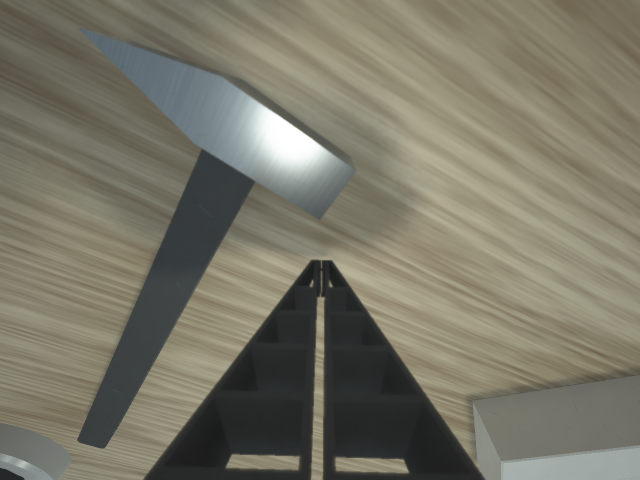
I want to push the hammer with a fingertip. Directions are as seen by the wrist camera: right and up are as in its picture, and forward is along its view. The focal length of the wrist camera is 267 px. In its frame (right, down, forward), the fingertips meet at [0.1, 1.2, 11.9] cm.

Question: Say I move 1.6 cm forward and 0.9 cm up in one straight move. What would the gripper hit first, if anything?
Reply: The table
